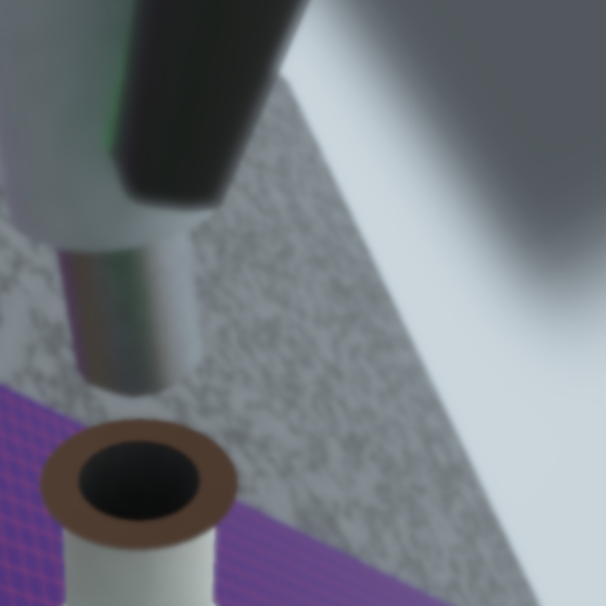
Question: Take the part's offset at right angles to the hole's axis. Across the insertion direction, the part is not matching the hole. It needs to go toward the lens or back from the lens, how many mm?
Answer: Back from the lens, 2.8 mm.

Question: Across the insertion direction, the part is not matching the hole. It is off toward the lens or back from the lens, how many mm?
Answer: Toward the lens, 2.8 mm.

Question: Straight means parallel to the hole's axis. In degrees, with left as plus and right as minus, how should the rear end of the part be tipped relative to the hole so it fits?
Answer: -7°
